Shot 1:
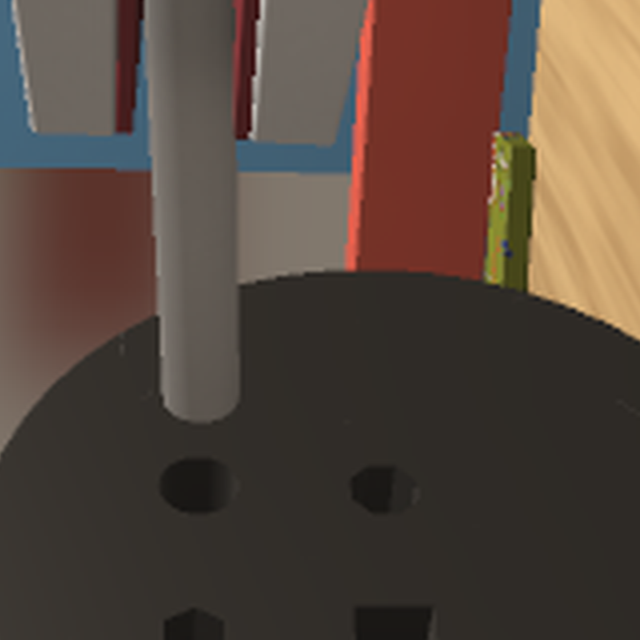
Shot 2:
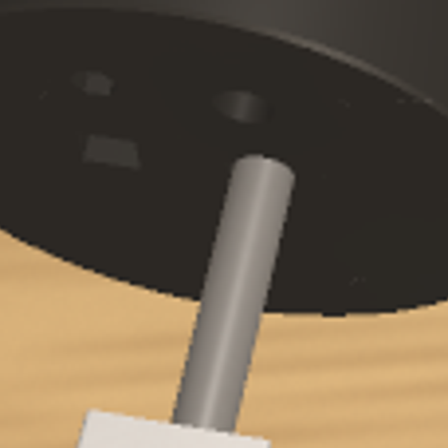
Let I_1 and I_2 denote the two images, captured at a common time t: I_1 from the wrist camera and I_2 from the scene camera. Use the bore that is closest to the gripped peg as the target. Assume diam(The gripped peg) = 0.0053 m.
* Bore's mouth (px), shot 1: [198, 485]
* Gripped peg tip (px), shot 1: [201, 395]
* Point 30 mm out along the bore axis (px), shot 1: [205, 125]
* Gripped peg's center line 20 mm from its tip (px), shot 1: [193, 155]
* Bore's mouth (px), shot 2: [243, 107]
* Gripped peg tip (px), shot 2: [264, 172]
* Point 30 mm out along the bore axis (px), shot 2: [163, 434]
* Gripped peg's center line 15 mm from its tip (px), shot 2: [225, 332]
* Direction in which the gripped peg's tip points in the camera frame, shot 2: [0.16, -0.79, 0.60]
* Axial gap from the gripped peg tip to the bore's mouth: 6 mm
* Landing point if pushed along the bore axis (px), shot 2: [278, 112]
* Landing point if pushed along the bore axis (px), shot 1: [199, 454]
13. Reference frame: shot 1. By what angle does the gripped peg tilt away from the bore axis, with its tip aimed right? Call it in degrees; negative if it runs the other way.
2
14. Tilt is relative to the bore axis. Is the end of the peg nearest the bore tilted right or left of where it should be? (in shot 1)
right
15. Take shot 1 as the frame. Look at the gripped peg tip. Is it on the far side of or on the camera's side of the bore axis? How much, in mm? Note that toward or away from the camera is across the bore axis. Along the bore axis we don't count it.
3 mm to the far side
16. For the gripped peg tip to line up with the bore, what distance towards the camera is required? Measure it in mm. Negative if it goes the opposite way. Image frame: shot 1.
3
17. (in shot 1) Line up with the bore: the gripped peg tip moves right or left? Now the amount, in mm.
0 mm
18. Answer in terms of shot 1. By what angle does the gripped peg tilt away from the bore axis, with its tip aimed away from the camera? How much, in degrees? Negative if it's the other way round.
0
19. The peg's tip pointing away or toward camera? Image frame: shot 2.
away
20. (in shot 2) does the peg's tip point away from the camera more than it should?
yes
